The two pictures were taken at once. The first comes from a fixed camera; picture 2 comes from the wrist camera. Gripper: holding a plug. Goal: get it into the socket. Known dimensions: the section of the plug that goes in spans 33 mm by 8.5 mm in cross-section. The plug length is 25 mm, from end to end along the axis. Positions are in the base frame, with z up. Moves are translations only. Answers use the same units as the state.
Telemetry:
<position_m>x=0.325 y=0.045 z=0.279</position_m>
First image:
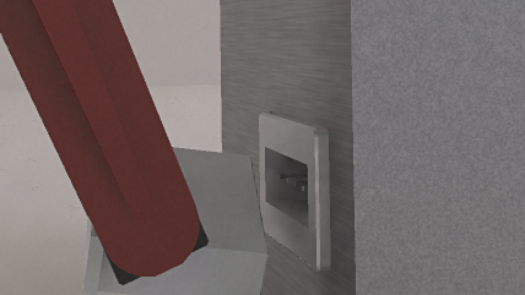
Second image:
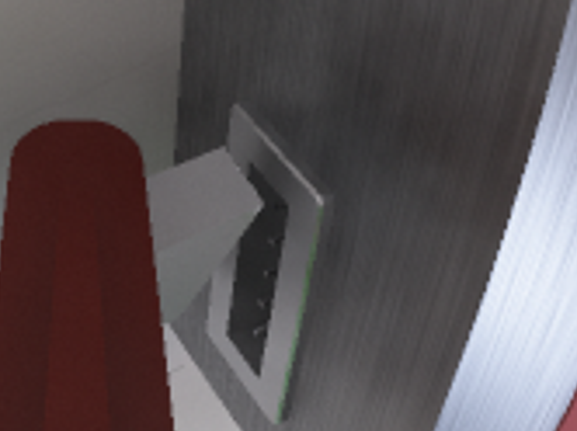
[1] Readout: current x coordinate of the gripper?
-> 0.325
